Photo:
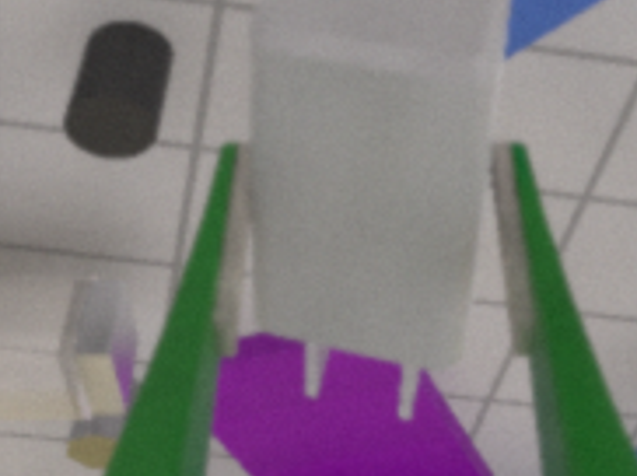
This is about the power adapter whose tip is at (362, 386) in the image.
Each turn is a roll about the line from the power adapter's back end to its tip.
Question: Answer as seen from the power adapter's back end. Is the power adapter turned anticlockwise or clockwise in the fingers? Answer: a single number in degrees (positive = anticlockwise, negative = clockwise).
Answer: -12.3
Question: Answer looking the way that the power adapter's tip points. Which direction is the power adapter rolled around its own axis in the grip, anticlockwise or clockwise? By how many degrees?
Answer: Clockwise, 12.3°
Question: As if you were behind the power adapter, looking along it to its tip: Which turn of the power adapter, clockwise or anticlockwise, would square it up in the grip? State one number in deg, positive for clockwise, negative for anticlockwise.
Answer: -12.3
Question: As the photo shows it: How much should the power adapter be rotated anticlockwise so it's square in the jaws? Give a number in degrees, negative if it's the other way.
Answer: 12.3
